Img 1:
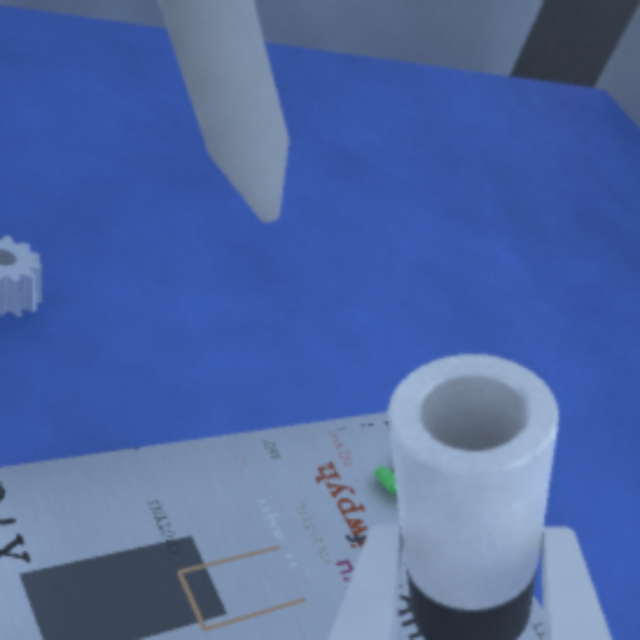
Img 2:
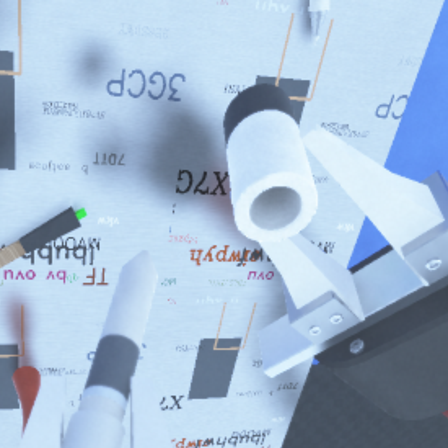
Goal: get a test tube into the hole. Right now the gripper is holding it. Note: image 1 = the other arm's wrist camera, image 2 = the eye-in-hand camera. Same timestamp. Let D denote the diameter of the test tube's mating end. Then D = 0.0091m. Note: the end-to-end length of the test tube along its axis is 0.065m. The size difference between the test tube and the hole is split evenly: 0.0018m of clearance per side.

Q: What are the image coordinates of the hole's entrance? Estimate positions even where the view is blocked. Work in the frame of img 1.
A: x=473, y=408

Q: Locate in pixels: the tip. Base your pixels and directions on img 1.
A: x=270, y=217

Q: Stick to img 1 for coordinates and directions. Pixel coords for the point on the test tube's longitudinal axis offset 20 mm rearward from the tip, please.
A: x=212, y=21

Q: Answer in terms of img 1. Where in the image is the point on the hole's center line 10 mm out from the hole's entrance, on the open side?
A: x=474, y=340

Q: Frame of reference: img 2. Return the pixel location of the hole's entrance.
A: x=275, y=210

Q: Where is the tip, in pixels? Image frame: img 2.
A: x=145, y=253

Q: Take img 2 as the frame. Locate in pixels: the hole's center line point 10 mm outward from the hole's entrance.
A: x=280, y=235

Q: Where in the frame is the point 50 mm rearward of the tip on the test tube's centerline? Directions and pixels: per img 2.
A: x=99, y=417

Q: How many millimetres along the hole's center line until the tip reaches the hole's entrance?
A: 11.1 mm

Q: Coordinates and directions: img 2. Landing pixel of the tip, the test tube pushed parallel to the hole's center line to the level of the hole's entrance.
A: x=146, y=225

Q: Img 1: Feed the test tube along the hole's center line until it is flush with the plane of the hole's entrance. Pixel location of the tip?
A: x=287, y=295

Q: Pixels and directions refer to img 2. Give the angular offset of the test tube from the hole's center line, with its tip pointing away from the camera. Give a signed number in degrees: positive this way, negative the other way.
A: +2.0

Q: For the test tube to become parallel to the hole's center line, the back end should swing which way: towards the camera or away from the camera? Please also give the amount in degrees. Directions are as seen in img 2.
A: away, 2.0°

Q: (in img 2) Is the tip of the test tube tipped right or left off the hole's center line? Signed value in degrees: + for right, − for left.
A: +8.7

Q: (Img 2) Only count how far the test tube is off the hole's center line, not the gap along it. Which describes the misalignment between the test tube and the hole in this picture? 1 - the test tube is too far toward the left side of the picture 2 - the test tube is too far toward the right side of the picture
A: 1

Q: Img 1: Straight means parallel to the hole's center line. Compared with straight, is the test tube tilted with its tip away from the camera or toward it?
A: It's tilted with its tip toward the camera.

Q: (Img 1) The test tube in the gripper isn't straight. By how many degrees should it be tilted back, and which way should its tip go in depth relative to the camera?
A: 7.8°, tip away from the camera
